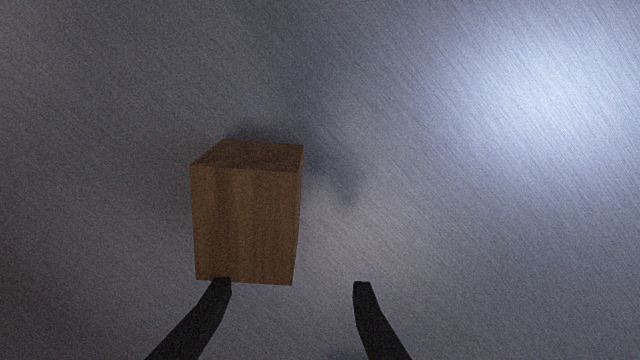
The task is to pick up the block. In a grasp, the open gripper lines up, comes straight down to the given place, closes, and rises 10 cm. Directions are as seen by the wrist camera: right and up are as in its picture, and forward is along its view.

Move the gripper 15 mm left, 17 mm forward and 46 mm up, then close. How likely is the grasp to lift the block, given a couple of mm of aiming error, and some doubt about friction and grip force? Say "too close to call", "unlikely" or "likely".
too close to call

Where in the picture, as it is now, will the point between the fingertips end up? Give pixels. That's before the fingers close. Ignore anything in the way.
(266, 187)

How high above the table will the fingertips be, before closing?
18 mm

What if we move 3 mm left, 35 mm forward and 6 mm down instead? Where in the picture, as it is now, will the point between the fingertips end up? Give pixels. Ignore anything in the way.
(292, 279)

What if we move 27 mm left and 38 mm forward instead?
(250, 267)

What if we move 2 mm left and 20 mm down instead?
(288, 330)
